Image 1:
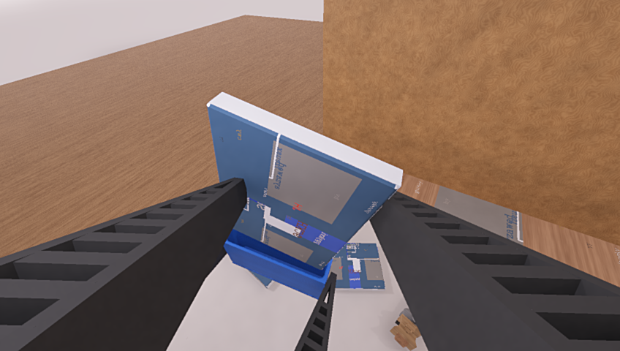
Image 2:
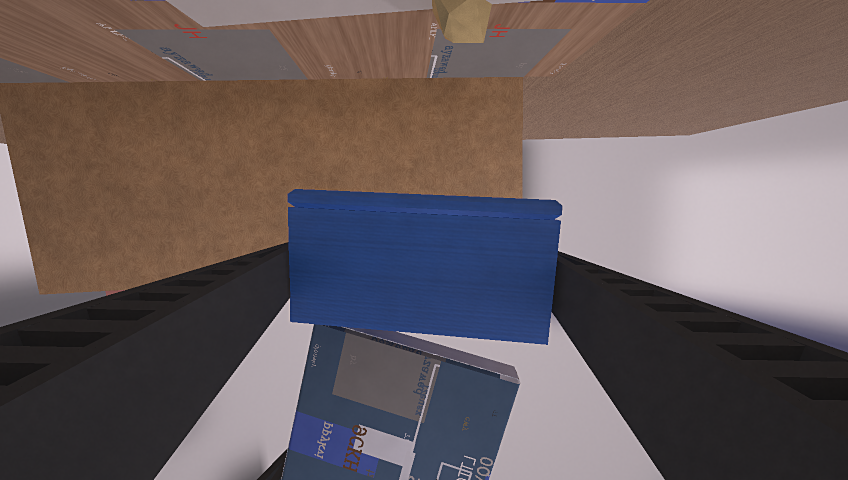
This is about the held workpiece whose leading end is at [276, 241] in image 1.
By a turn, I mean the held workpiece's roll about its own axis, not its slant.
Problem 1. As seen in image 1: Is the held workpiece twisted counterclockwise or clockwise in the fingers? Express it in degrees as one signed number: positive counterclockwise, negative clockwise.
-20
